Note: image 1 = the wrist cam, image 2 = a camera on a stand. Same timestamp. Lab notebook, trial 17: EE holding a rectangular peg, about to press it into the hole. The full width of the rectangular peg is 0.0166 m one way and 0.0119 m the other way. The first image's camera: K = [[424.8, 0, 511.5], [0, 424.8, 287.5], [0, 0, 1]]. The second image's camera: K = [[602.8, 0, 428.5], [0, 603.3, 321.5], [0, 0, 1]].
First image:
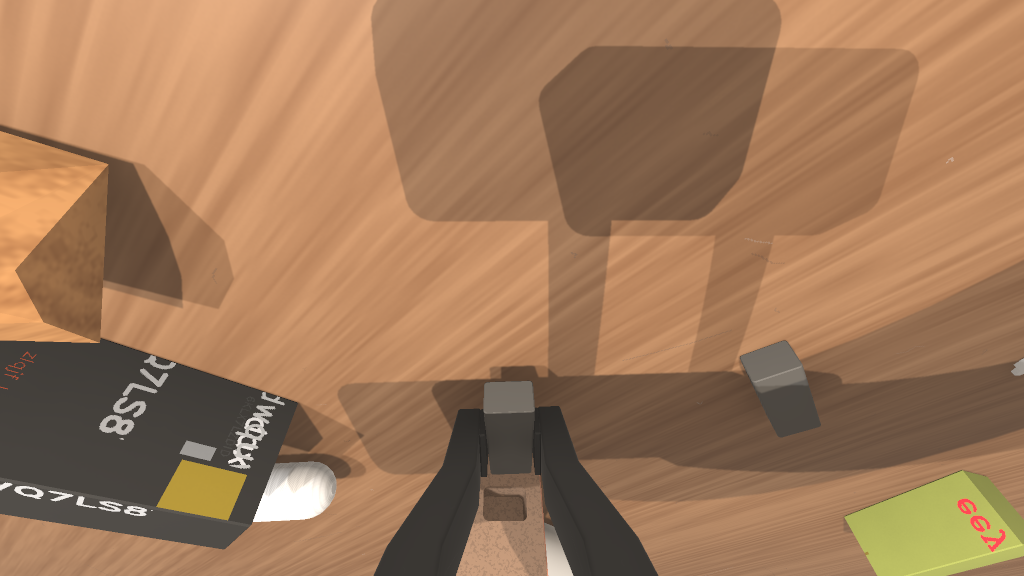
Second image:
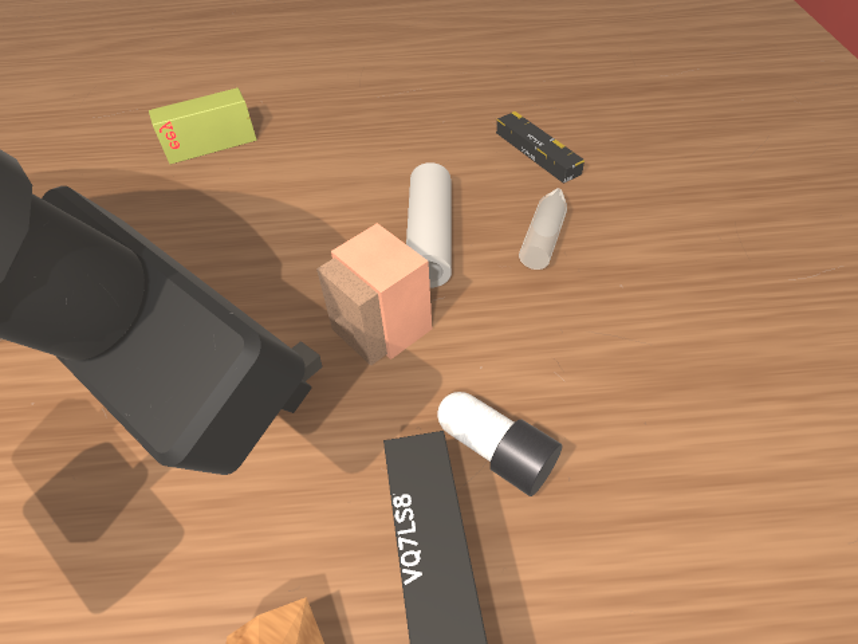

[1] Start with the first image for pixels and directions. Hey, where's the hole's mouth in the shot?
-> (505, 503)
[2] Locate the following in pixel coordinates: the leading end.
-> (510, 459)
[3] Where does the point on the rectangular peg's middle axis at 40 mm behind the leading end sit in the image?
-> (509, 410)
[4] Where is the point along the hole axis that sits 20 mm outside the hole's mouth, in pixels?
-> (509, 484)
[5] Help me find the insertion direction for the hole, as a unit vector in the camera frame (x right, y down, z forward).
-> [-0.11, 0.73, 0.67]
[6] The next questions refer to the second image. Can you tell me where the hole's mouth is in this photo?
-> (342, 322)
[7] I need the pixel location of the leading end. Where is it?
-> (311, 354)
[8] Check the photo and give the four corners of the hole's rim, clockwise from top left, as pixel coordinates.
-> (331, 305), (351, 323), (354, 339), (335, 321)
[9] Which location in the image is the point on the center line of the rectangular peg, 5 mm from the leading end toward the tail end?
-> (305, 359)
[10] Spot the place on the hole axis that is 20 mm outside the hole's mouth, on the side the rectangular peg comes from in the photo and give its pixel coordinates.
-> (314, 341)
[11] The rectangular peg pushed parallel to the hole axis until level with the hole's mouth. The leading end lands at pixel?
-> (344, 331)
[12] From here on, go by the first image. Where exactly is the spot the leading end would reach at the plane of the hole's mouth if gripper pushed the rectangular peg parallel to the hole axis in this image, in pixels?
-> (504, 484)
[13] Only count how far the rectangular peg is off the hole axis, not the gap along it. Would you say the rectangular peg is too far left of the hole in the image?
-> Yes
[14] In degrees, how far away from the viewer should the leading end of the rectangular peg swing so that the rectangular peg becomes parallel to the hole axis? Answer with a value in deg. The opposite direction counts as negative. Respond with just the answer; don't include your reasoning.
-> -3.8
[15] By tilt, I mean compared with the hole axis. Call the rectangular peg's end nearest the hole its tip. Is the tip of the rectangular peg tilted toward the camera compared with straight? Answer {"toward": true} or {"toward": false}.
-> {"toward": false}
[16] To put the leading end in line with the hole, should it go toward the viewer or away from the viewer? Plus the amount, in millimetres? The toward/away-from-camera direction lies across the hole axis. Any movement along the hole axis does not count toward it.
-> toward, 8.0 mm
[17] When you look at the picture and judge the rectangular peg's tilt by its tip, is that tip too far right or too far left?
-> The tip is too far right.
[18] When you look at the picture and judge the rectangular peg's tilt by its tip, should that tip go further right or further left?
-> The tip should go further left.
